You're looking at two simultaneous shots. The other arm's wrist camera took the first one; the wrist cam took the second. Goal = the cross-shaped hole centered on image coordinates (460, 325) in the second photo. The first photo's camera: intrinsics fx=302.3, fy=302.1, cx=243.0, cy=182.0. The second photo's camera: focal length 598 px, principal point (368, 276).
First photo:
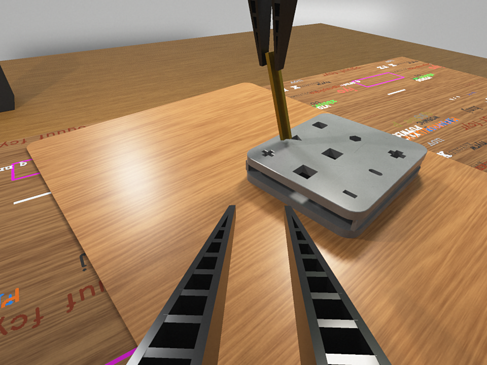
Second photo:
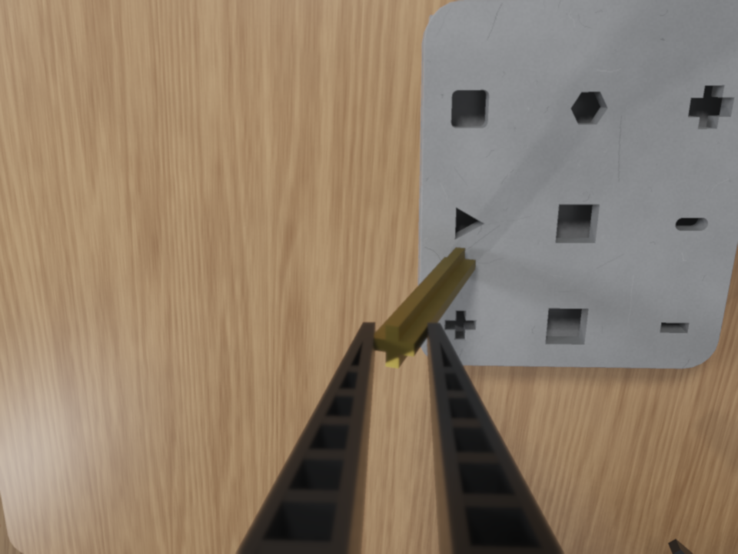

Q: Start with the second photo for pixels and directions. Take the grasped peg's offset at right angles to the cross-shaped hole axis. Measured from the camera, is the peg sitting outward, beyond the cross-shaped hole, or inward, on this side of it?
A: Inward
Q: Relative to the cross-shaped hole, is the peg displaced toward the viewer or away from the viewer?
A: Toward the viewer
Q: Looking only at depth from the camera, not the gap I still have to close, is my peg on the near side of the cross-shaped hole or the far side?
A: It's on the near side.
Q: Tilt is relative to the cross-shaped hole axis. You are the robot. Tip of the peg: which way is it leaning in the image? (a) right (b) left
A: a
